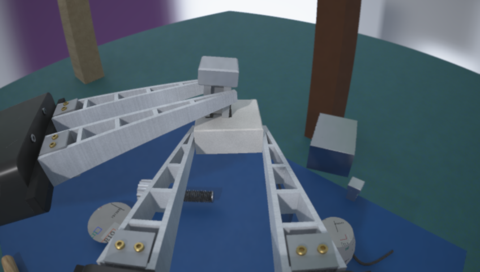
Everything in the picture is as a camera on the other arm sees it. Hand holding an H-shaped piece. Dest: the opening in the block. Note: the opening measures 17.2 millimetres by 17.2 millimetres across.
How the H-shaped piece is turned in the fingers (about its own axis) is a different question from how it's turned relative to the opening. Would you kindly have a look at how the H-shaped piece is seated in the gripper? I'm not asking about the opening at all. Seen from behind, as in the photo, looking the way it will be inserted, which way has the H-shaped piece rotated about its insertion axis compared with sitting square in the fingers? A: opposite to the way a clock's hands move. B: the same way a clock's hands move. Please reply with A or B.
B
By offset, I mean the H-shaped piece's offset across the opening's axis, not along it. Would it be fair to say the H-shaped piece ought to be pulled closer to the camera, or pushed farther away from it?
pushed
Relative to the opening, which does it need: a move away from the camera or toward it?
away
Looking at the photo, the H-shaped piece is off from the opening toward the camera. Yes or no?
Yes
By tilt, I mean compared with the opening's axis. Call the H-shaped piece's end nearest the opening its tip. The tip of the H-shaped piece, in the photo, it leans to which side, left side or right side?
left
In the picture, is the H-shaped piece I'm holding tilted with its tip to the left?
Yes
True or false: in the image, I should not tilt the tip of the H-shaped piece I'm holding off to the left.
True
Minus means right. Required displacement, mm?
-1.8 mm
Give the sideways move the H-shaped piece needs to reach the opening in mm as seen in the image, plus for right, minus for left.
+1.8 mm
